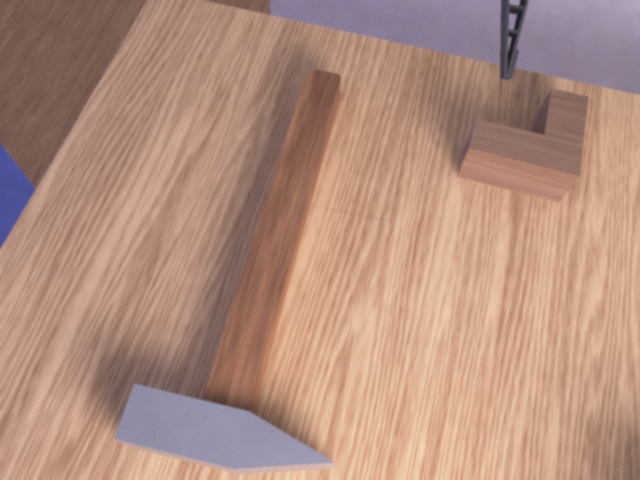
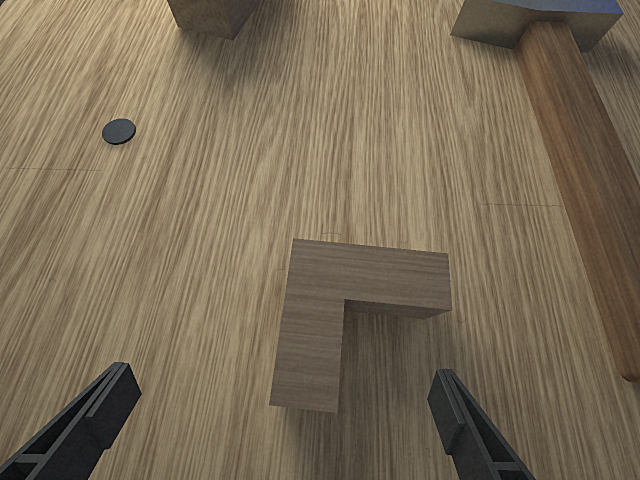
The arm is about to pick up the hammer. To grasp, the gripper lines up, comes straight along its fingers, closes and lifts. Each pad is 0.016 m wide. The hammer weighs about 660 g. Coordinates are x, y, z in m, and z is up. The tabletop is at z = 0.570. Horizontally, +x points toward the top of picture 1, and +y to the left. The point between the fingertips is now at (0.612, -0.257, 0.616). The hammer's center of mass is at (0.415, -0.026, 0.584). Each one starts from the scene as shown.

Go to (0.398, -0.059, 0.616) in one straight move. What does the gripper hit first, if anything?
Nothing

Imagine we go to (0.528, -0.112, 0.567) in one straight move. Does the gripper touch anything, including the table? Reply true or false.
true
